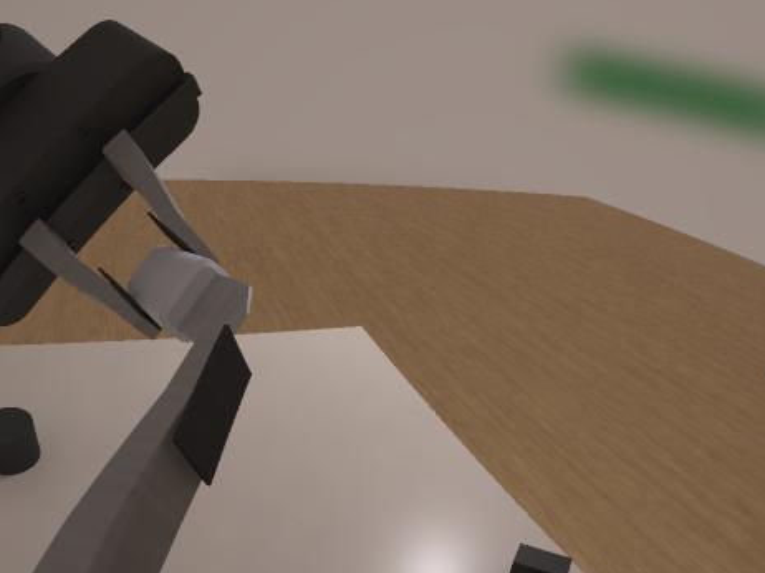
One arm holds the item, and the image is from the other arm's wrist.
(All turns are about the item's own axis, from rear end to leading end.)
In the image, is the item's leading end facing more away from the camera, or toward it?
Toward
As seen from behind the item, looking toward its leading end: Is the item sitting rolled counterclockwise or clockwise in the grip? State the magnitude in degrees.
Clockwise, 4 degrees
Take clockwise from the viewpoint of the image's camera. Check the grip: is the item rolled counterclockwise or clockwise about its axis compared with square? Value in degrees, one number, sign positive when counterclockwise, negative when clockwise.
4
